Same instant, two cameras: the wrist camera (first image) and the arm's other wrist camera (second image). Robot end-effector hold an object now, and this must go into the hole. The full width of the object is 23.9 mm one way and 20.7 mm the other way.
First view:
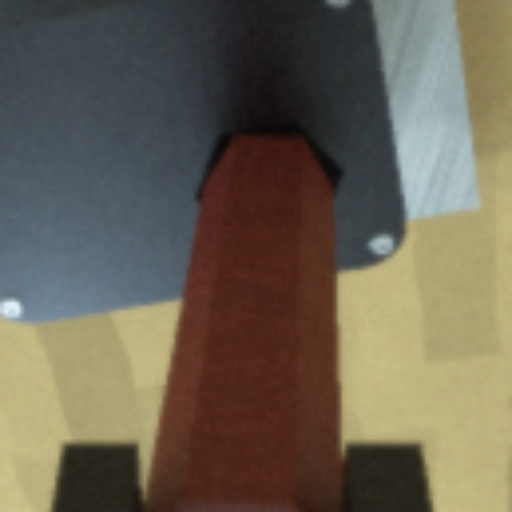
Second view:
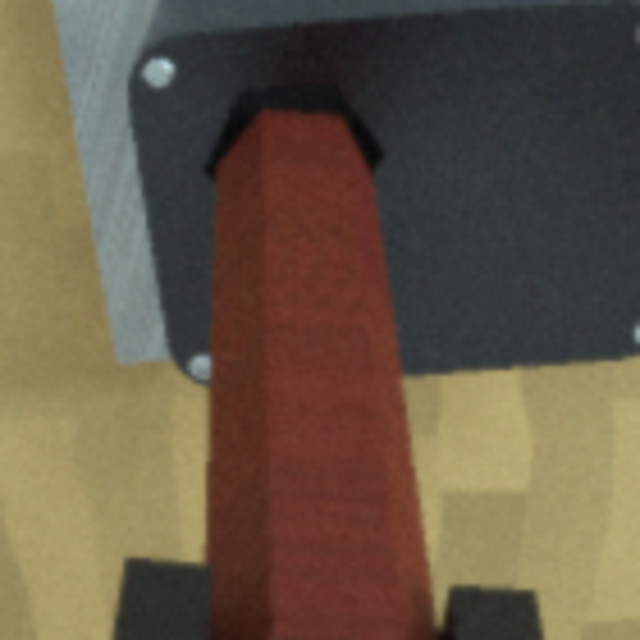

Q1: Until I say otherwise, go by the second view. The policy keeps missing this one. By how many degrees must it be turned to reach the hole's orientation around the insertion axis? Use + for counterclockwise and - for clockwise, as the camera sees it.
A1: 11.6°
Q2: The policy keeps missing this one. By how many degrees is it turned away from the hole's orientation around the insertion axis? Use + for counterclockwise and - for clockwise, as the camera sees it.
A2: -11.6°
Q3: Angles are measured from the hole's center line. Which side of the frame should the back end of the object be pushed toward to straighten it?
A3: Left
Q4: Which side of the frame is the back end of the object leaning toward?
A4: Right
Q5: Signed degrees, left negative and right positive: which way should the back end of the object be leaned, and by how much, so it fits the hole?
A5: -2.9°
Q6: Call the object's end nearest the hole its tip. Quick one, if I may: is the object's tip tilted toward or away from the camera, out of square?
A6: Toward
